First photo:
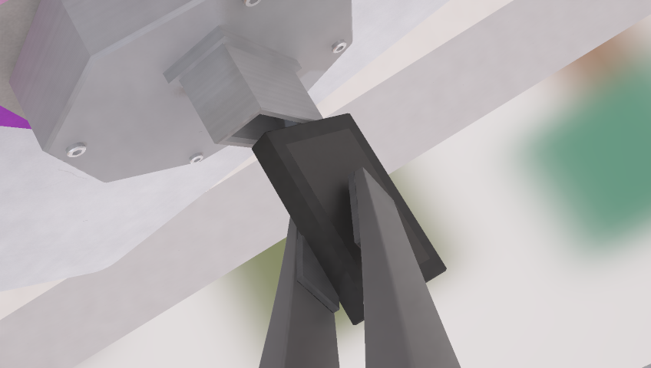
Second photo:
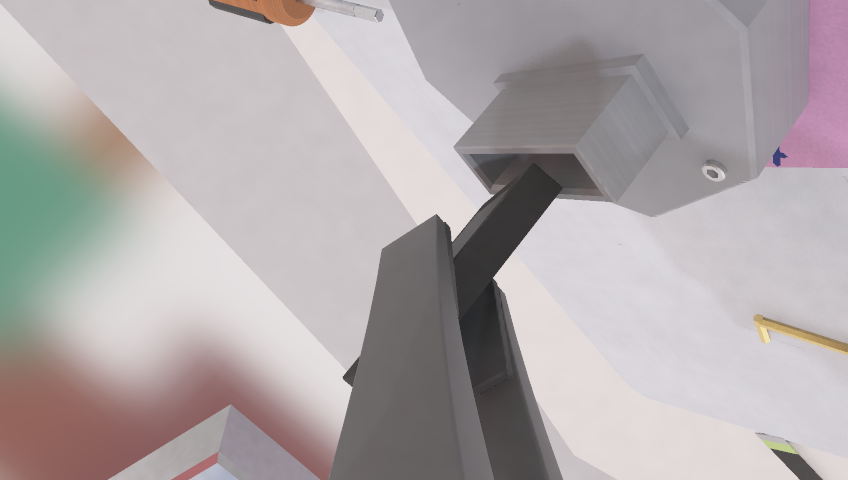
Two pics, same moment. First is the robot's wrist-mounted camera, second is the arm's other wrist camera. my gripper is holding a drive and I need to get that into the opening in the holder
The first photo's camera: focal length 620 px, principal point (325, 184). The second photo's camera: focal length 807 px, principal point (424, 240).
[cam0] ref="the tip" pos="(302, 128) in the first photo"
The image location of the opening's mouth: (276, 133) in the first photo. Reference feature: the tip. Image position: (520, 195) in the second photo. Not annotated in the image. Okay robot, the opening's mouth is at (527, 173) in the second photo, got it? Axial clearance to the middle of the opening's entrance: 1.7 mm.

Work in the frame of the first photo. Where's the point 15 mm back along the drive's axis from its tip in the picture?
(329, 173)

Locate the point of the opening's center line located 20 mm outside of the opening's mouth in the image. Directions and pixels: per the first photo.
(312, 194)

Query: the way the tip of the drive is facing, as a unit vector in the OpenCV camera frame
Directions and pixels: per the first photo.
[-0.50, -0.84, 0.21]

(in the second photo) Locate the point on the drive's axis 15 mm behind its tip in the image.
(480, 246)

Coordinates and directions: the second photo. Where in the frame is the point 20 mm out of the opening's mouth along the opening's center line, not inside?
(471, 243)

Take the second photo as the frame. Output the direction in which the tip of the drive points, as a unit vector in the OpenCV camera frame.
[0.61, -0.73, 0.31]

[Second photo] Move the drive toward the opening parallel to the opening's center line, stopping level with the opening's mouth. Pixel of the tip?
(524, 190)

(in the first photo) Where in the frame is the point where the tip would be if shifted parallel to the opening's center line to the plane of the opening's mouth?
(299, 123)

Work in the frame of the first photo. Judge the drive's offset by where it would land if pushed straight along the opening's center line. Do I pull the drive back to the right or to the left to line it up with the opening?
left

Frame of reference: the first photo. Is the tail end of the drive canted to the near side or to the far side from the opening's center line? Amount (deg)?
0°

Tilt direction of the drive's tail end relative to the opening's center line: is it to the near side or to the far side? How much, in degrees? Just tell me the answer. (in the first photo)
0°

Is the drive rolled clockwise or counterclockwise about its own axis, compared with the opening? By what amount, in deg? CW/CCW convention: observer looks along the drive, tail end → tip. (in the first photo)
25° counterclockwise

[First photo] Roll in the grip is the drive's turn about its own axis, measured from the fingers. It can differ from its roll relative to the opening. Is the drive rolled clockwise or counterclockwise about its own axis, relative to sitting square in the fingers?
counterclockwise

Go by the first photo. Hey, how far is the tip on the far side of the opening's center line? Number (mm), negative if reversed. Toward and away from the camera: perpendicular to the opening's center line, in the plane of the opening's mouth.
3.3

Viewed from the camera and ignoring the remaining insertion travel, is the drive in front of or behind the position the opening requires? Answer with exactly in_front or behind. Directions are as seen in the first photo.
behind

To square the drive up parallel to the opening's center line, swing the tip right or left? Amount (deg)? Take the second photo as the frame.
0°

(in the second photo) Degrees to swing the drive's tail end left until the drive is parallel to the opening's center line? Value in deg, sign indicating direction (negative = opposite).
0
